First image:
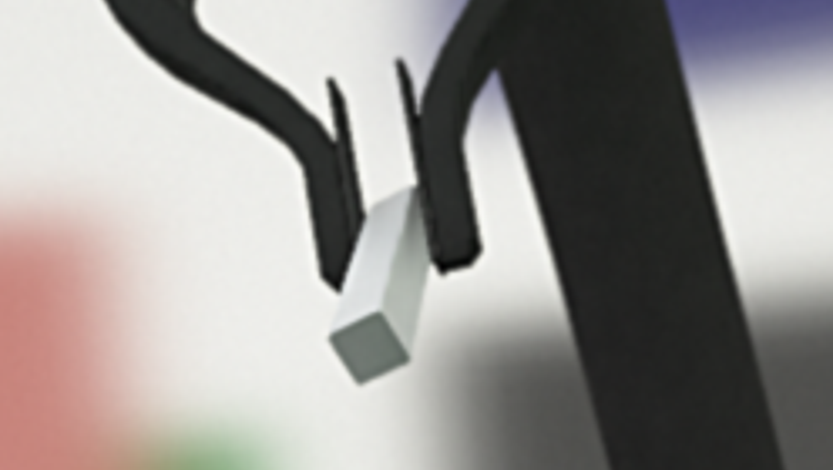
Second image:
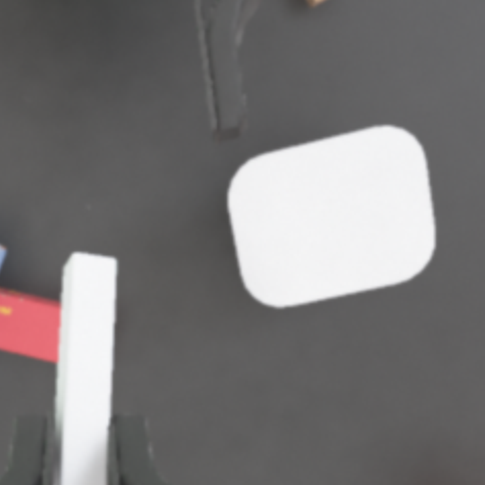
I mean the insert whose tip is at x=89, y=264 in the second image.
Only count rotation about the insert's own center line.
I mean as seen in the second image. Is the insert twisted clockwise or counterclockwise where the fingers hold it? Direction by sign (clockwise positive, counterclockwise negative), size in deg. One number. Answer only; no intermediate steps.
+15

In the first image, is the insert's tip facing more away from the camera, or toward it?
Toward

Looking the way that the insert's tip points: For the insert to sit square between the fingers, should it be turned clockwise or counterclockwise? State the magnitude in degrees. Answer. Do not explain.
Counterclockwise, 15 degrees

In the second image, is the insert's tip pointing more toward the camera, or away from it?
Away

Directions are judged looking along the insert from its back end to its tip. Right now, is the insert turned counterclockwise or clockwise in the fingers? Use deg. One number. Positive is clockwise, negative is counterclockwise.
+15

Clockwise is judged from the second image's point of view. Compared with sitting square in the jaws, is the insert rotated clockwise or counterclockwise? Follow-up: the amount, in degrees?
Clockwise, 15 degrees
